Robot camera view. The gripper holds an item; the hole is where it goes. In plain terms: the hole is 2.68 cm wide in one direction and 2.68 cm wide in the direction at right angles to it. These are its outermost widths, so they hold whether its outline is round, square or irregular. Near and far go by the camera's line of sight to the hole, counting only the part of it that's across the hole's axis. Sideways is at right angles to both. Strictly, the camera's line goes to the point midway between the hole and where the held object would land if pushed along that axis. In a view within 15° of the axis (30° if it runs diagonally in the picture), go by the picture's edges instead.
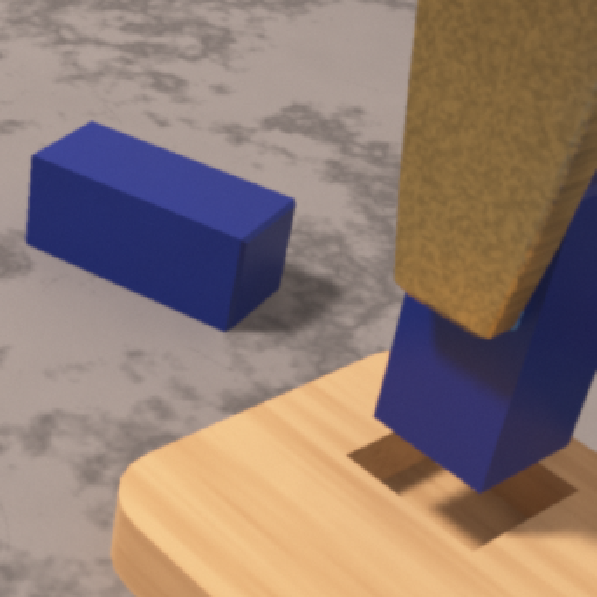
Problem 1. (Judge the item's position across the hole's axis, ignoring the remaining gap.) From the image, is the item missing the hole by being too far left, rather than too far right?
Yes
